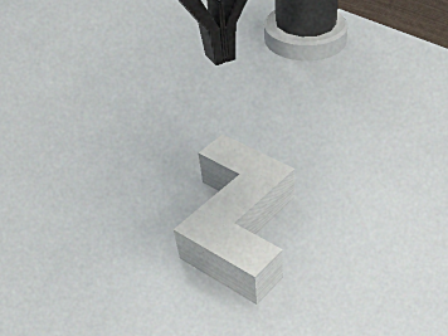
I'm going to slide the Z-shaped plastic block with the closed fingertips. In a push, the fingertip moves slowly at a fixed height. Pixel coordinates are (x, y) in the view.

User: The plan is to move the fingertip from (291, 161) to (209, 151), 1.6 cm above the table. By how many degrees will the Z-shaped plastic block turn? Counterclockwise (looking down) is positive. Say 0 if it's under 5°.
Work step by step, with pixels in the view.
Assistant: In the view, it goes mostly left.
The center of mass is at (238, 212).
The push's line passes above the center of mass.
Pushing left, above the center of mass, turns it counterclockwise.
Answer: 15
